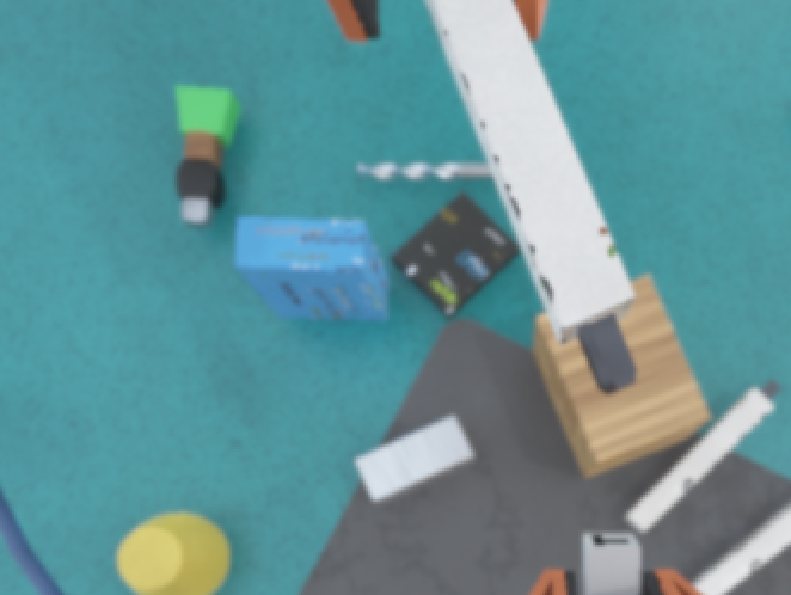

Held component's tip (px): (621, 388)
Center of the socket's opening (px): (610, 540)
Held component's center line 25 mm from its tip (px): (554, 222)
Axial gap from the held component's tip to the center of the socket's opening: 24.0 mm
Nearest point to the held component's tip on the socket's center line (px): (616, 388)
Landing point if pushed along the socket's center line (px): (615, 547)
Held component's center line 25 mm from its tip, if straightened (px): (629, 195)
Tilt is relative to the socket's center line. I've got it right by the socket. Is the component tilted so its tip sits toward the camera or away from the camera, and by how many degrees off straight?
Tip toward the camera, 6°
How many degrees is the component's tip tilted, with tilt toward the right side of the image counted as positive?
24°
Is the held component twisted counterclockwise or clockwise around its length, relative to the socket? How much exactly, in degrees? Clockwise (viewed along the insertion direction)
Can't tell exactly from this view: somewhere between 6 deg clockwise and 23 deg counterclockwise. A closer look or another angle would help.
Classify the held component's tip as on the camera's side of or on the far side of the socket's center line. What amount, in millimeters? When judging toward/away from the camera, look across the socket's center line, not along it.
3.2 mm to the camera's side
